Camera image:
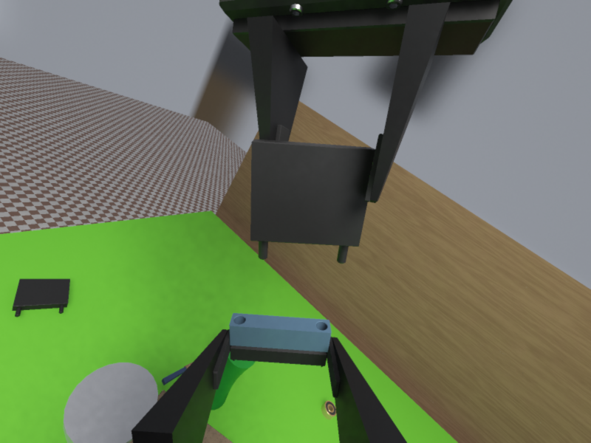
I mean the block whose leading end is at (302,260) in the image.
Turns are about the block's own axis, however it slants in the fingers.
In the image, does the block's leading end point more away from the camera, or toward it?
away

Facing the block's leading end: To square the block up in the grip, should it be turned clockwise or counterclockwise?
counterclockwise
